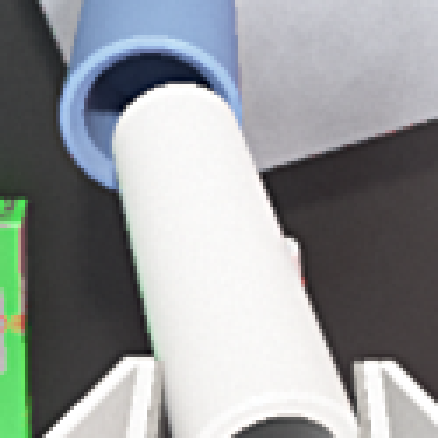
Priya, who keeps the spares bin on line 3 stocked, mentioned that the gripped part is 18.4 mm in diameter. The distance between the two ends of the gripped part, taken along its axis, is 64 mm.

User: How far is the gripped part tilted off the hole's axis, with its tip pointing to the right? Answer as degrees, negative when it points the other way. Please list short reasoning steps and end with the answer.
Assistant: Tip at (176, 142)
50 mm back along its center line: (245, 373)
If it were straight, that would be at (167, 377)
The difference has a component of 78.0 px to the right
At about 9.26 px/mm, that's 78.0 / 9.26 = 8.4 mm
Its back end leans asin(8.4 / 50) = 10° that way, so its tip points to the left
=> -10
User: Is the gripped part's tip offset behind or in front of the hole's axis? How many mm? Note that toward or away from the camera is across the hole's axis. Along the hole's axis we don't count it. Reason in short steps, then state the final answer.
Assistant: Tip at (176, 142), hole at (151, 120)
Gap along the axis ≈ 6.7 mm
Pushed straight in, it lands at (176, 119)
Its miss has a component of 2.0 px toward the viewer
Scale that way ≈ 5.92 px/mm
Offset = 2.0 / 5.92 = 0.3 mm
=> 0.3 mm in front
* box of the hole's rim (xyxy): [81, 58, 219, 179]
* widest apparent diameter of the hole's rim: 138 px
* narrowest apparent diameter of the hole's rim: 121 px
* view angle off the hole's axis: 29°
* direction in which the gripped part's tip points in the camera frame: [-0.21, -0.38, 0.90]
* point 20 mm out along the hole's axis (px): (145, 193)
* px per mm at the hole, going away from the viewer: 5.9
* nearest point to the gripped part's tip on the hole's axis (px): (149, 142)
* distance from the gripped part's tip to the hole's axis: 3.8 mm
